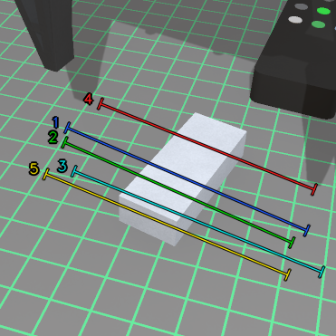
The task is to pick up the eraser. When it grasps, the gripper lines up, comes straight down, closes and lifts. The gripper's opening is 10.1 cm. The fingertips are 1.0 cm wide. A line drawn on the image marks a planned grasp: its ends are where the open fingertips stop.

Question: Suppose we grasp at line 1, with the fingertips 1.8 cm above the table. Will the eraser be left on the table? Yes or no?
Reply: Yes
